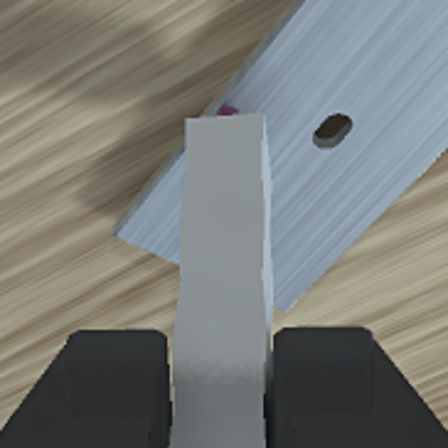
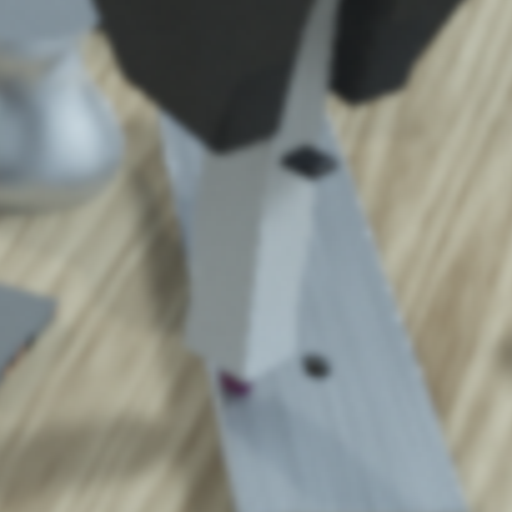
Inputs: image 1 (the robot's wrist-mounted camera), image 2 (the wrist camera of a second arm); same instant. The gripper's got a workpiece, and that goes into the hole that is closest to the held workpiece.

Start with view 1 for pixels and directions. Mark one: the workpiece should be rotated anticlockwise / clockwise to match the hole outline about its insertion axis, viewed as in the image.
clockwise
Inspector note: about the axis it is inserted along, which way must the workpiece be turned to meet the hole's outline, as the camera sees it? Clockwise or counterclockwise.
clockwise
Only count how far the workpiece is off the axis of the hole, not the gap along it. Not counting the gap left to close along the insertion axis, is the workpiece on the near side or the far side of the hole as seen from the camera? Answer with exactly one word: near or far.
near
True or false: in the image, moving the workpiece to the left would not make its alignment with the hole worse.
False
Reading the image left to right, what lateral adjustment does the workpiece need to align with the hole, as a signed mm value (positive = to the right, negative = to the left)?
+10.7 mm
